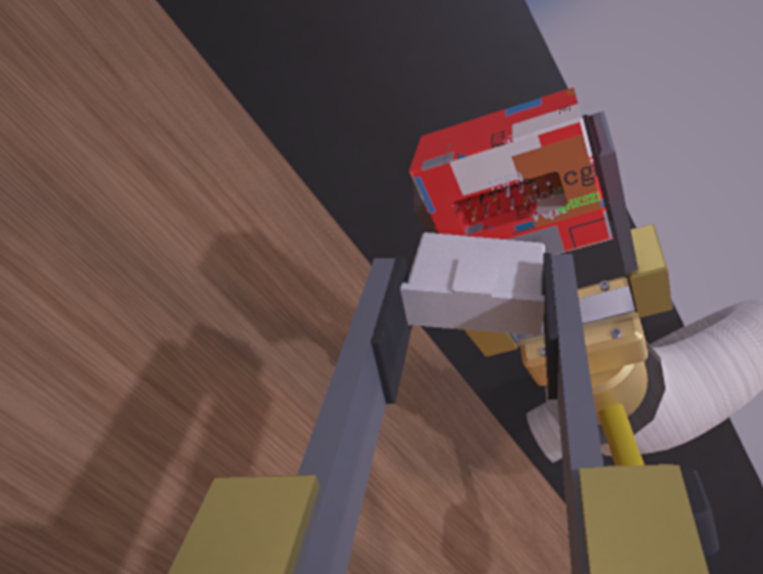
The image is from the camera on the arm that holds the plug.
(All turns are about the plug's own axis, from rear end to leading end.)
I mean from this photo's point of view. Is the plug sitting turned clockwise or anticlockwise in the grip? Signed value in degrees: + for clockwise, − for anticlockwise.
5
